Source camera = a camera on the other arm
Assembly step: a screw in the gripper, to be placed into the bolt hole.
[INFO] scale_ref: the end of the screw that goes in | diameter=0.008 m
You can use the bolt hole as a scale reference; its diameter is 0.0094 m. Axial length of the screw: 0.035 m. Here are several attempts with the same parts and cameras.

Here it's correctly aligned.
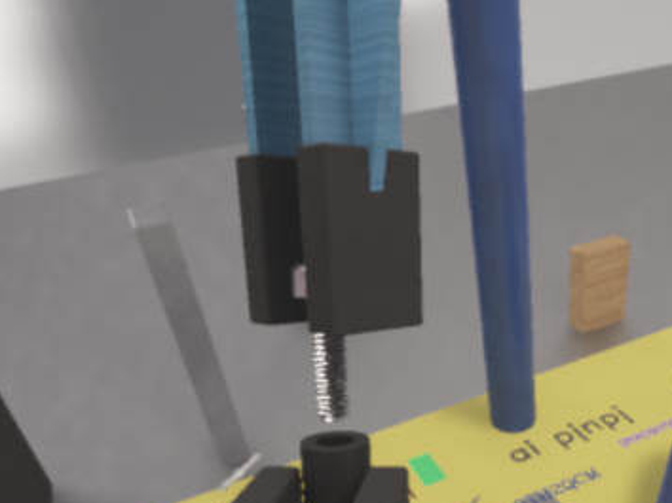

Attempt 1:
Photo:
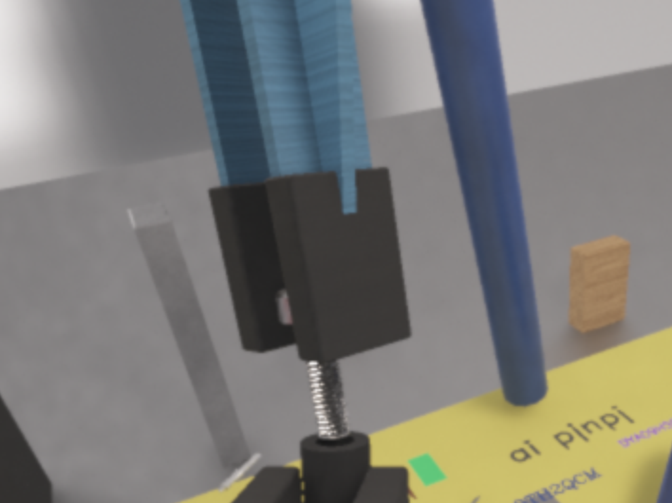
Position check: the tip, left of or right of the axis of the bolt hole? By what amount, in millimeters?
right, 0.1 mm
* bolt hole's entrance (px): [335, 440]
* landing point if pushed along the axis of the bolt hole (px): [335, 438]

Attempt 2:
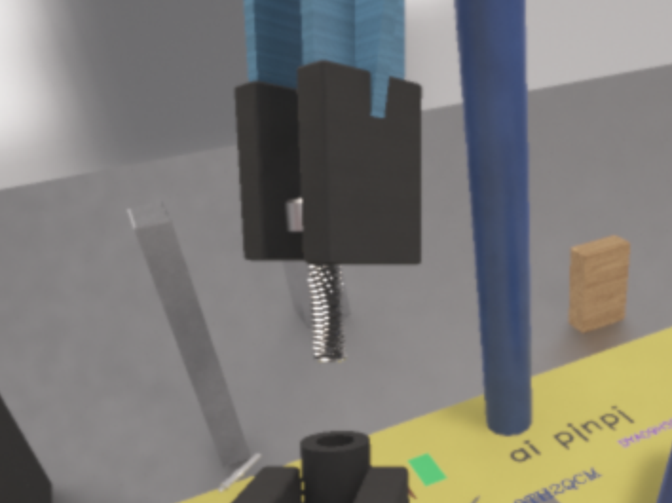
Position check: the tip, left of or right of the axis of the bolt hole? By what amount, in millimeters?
left, 0.1 mm
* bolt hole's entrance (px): [335, 440]
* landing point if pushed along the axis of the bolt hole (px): [335, 440]

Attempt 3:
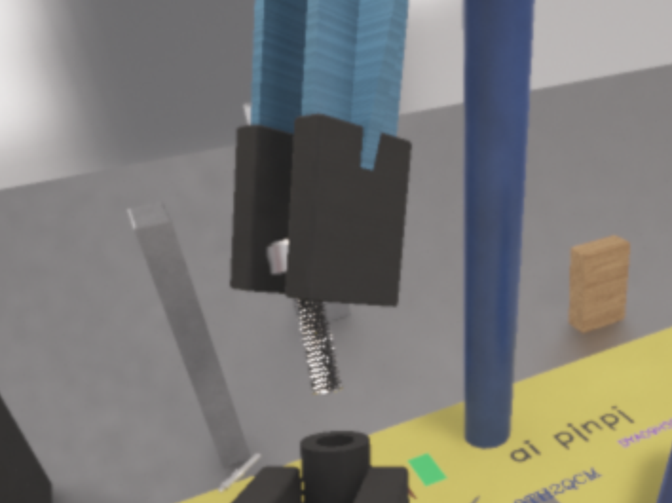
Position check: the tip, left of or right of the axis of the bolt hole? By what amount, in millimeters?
left, 1.1 mm
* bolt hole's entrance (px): [335, 440]
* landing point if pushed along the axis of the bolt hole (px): [330, 437]

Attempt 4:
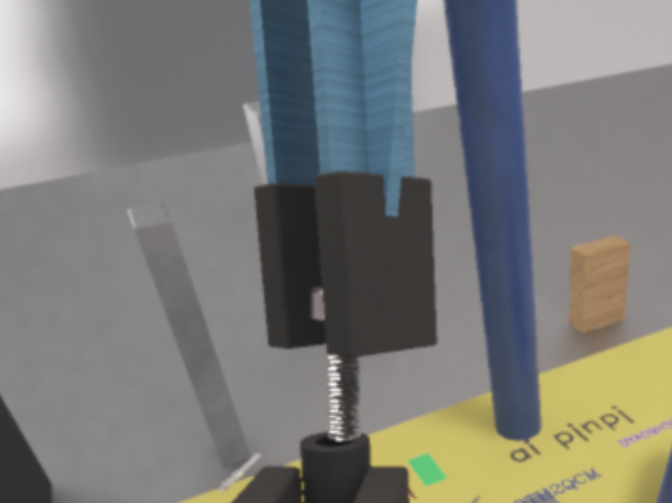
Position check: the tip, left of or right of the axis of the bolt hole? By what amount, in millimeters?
right, 2.3 mm
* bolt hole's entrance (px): [335, 440]
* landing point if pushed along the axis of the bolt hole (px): [344, 437]

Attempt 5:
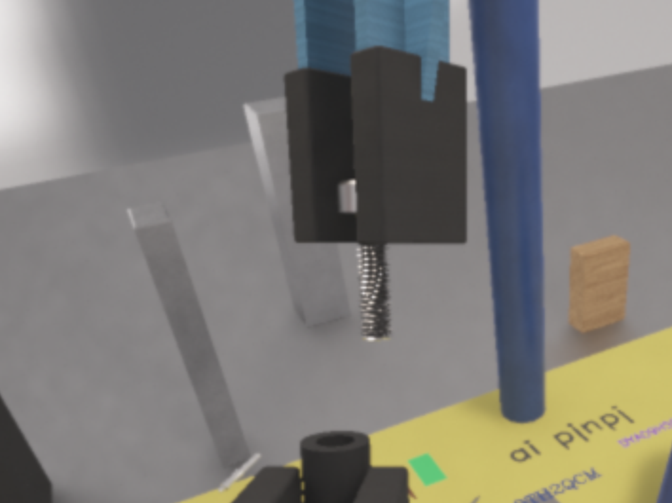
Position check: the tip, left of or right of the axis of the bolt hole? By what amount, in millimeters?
right, 11.0 mm
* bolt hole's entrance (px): [335, 440]
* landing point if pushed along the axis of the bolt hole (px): [380, 432]

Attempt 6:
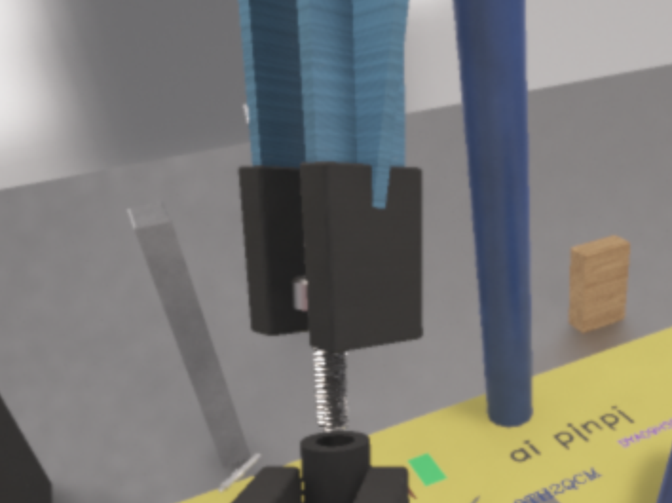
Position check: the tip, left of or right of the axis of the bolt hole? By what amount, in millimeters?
left, 0.3 mm
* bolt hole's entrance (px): [335, 440]
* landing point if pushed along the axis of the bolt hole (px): [333, 439]

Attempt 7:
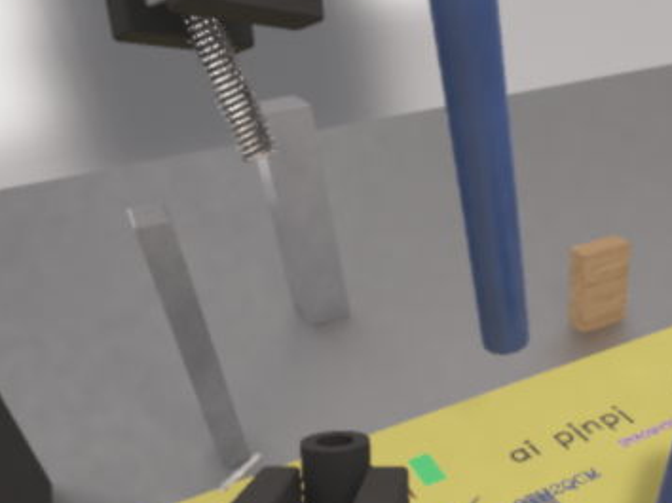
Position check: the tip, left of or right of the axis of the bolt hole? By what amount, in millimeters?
left, 11.4 mm
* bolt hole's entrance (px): [335, 440]
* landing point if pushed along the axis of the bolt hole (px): [285, 454]
